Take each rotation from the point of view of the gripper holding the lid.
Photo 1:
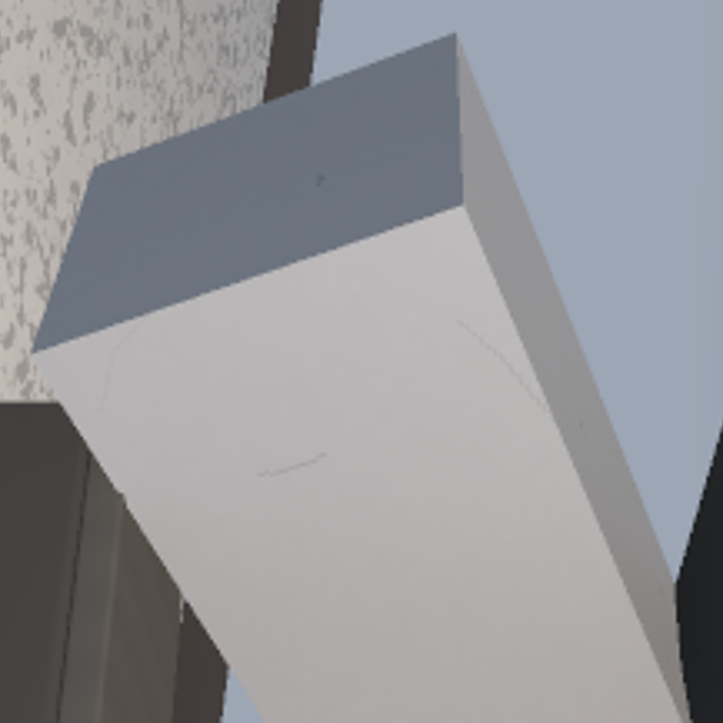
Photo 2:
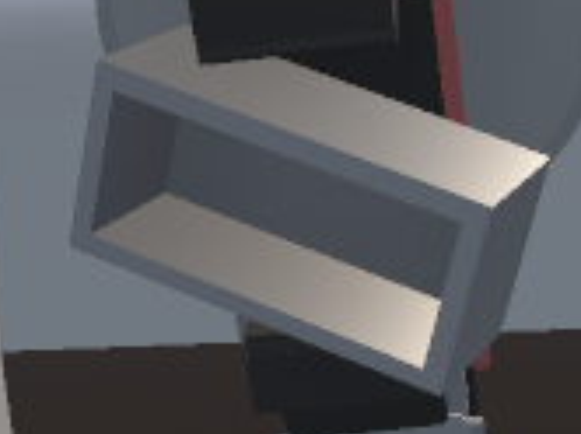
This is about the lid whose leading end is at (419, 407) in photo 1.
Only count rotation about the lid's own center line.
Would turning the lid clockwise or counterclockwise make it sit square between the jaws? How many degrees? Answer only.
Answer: clockwise, 21 degrees

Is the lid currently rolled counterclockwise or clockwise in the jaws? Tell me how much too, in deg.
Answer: counterclockwise, 21 degrees
